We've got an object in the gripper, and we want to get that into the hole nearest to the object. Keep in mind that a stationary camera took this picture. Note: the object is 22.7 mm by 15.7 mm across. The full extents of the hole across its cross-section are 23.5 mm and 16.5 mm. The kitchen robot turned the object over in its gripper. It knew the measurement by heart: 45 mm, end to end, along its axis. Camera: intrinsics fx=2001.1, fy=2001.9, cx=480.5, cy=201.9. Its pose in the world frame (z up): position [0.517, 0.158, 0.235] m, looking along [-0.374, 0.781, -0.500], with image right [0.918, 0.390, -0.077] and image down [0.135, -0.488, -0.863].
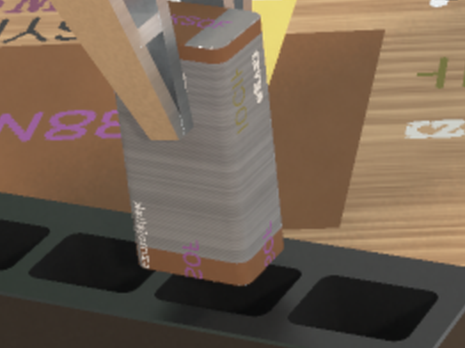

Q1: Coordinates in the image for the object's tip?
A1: x=212, y=255
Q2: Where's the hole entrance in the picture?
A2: x=228, y=284
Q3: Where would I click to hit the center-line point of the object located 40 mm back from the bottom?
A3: x=187, y=52
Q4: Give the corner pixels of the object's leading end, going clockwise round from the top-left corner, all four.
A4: x=134, y=266, x=178, y=225, x=288, y=244, x=247, y=288
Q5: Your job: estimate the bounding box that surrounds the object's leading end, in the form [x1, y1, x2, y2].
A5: [134, 225, 288, 288]
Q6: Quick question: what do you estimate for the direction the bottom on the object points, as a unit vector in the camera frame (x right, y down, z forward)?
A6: [0.04, 0.88, 0.48]
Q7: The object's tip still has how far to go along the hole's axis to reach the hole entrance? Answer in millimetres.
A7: 6.4 mm
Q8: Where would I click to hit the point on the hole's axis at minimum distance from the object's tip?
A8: x=223, y=254
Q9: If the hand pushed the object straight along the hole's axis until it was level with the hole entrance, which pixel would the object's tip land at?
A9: x=217, y=285
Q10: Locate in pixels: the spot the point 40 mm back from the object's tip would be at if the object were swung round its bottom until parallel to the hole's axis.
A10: x=177, y=54
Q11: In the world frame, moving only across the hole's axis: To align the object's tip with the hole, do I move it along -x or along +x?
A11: +x
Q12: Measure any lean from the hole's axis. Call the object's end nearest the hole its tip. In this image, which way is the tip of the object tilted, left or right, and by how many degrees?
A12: Left, 2 degrees
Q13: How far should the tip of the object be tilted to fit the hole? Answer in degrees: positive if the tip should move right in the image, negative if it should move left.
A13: +2°
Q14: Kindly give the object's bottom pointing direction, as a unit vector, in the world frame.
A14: [-0.03, -0.04, -1.00]
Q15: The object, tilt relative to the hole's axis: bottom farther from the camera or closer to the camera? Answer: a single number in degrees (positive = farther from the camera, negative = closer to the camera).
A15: -1
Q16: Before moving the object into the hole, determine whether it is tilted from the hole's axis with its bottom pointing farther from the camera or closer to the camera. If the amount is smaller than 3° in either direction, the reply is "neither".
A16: neither
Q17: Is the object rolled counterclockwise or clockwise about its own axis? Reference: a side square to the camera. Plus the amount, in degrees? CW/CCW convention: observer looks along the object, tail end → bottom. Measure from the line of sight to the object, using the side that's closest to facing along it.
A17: clockwise, 32°
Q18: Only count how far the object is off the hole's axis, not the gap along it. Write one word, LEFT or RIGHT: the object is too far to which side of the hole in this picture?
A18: LEFT
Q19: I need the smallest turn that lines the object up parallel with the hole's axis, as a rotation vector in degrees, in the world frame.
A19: [2, -1, 0]
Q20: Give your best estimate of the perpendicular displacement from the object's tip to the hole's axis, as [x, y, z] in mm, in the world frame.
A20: [1.7, 1.1, 0.0]
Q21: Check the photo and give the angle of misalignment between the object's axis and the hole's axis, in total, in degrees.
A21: 2°
